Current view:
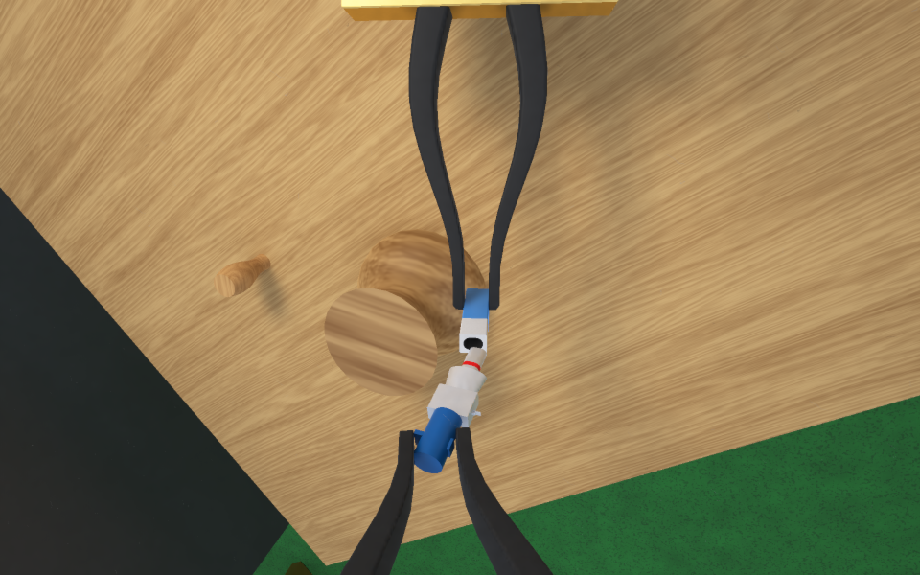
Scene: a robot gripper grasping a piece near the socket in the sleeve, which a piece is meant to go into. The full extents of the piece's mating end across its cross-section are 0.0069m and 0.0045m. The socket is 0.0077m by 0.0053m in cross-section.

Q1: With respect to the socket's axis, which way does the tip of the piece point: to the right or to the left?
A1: right
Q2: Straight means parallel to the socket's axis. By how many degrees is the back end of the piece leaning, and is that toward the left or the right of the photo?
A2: 15°, toward the left.
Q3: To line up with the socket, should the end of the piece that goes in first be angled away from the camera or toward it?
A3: away
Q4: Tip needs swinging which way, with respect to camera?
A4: Away from the camera.
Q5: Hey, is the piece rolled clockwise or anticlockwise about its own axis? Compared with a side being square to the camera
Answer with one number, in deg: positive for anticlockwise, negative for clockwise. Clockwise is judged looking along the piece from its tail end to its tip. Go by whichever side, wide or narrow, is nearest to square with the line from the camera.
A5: 20
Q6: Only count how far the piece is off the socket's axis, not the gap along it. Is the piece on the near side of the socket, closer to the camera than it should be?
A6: No
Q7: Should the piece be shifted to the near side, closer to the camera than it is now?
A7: Yes
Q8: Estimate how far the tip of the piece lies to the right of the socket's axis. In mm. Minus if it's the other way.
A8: 2.3
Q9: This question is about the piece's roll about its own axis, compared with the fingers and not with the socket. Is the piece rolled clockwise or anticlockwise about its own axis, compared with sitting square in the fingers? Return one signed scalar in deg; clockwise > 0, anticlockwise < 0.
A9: -5
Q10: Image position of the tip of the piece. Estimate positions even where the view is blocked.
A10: [478, 351]
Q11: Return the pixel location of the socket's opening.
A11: [473, 343]
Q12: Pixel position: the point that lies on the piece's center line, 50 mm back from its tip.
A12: [427, 460]
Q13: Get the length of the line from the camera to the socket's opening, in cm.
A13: 21.3 cm
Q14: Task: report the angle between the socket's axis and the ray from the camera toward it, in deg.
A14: 31°
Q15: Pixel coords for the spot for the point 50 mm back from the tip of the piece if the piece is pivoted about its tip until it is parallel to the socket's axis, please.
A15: [470, 441]
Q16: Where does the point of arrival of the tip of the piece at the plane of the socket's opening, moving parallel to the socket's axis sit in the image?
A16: [478, 346]
